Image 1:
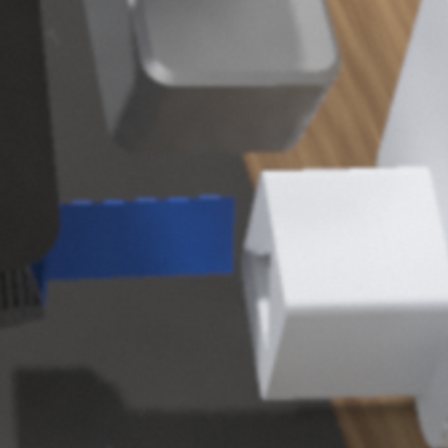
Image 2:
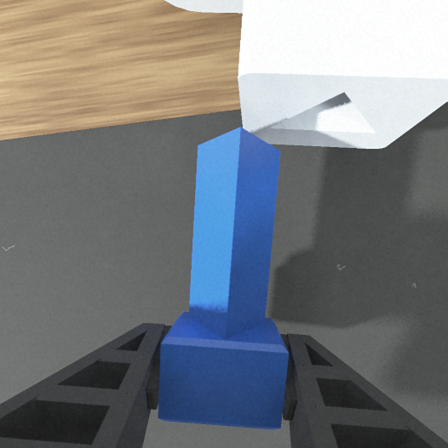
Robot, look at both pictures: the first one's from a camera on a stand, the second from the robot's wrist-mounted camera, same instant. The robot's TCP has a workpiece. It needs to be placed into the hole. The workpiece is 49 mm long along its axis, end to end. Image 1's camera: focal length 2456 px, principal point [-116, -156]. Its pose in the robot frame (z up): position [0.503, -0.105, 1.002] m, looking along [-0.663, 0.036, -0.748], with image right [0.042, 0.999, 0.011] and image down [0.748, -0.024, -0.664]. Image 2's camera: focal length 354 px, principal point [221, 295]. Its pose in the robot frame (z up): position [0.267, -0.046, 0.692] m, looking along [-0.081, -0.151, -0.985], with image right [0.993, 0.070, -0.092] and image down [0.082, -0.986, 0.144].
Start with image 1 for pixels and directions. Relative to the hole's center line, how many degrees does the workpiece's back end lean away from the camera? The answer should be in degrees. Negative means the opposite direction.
1
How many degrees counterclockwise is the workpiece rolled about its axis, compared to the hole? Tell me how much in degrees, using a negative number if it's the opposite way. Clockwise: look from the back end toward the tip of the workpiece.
-4
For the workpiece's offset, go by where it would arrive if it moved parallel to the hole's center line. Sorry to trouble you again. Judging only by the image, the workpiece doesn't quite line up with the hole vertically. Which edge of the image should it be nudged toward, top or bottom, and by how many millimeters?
Bottom, 11.5 mm
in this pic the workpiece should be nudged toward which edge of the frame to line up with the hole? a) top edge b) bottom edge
b
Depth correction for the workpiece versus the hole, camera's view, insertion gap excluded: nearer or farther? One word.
nearer
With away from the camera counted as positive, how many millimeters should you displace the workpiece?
-9.1 mm
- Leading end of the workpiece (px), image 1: [229, 222]
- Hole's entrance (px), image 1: [262, 286]
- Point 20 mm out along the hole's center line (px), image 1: [149, 290]
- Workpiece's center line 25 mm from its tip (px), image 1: [91, 228]
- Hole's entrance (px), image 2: [327, 120]
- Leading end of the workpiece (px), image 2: [239, 142]
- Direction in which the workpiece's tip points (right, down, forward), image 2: [0.07, -0.98, -0.17]
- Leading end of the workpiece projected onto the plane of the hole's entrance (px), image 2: [241, 119]
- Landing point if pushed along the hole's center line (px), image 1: [249, 221]
